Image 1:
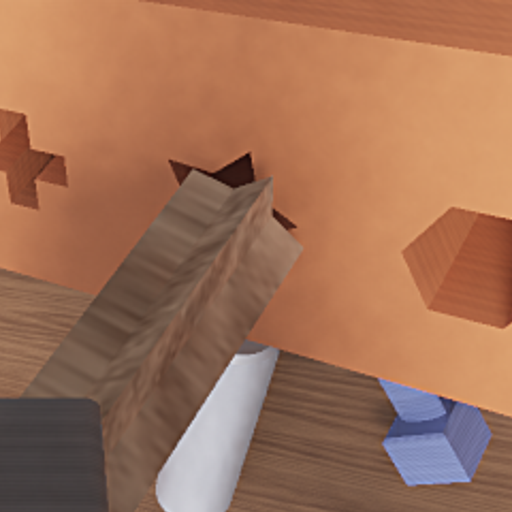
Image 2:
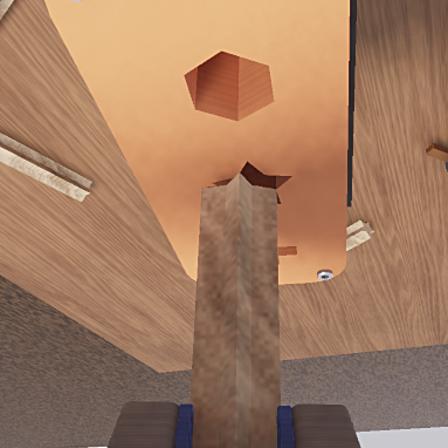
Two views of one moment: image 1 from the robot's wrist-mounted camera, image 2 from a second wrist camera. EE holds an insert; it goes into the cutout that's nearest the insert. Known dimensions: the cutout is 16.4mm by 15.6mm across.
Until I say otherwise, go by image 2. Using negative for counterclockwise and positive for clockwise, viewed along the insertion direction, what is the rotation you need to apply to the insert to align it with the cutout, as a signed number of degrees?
-10°
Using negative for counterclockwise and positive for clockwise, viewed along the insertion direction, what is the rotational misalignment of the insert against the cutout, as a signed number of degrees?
+10°
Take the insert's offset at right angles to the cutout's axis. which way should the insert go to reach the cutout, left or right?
right
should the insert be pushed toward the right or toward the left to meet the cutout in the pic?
toward the right
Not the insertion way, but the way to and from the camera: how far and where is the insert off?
3.0 mm too close to the camera
